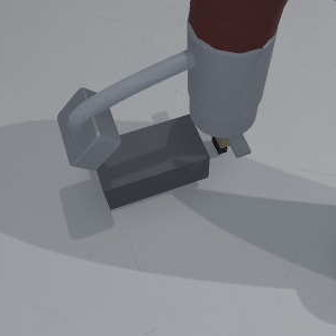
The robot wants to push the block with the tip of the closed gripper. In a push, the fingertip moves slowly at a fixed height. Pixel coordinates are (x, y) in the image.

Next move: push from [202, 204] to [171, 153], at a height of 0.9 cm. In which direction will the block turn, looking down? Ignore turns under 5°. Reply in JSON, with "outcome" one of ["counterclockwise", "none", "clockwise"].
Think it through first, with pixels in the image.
In the image, it goes mostly up.
The center of mass is at [150, 161]. Projected to the push's height, it's at [151, 166].
The push's line passes right of the center of mass.
Pushing up, right of the center of mass, turns it counterclockwise.
Answer: {"outcome": "counterclockwise"}
